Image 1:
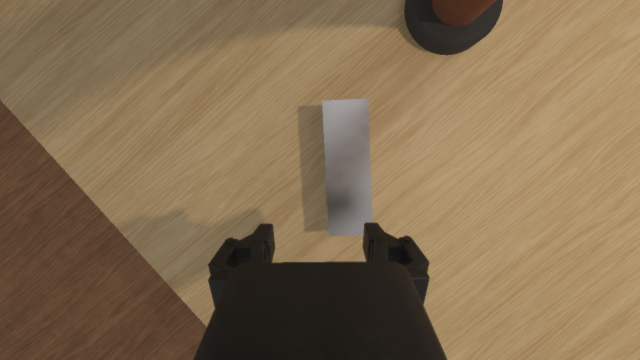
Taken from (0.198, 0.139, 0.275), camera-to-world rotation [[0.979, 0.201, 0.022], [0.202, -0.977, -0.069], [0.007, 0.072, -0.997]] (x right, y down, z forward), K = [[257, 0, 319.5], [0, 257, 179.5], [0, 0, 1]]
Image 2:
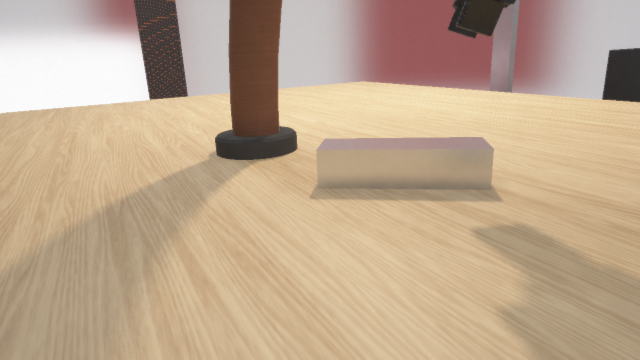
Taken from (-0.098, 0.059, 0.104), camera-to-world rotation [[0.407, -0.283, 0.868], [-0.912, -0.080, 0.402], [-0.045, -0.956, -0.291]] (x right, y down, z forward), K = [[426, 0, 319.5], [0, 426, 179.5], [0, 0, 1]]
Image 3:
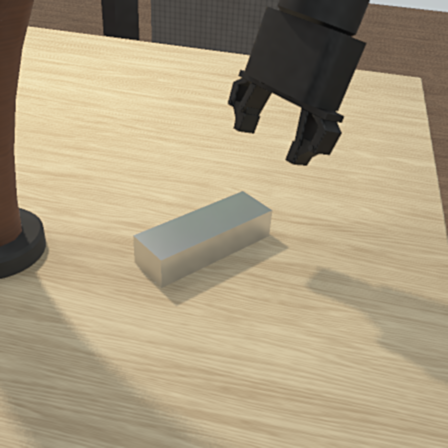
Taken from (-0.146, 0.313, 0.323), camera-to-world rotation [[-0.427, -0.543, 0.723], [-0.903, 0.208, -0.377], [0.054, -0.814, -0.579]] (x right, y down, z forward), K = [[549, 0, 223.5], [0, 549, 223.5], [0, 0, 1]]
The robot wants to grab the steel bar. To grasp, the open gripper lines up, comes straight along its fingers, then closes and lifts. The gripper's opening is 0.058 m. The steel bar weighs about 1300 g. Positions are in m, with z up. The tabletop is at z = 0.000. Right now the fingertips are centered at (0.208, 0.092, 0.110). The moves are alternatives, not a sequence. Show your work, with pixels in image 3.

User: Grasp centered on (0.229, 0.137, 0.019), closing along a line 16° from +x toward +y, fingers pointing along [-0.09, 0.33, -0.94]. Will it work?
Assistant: Open fingertips: (186, 217) and (226, 246)
Their height above the table: 0.019 m
Way in: clear.
The fingers overlap it by 0.016 m from their tips.
Width at the pads: 0.043 m
Once gripped, the pads press on it head-on.
Weight: about 1300 g
Center of mass: (205, 235)
The pads can hold that.
Answer: Yes.

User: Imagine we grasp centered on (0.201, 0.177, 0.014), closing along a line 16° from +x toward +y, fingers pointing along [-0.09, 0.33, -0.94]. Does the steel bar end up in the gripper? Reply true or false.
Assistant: Open fingertips: (157, 247) and (197, 280)
Their height above the table: 0.014 m
Way in: a finger hits the steel bar at (167, 222).
Answer: false

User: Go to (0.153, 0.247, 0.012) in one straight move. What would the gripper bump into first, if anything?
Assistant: Path of the gripper's tip: (268, 146) to (113, 323)
Height above the table: 0.110 m to 0.012 m
Nothing is in the way.
Answer: Nothing
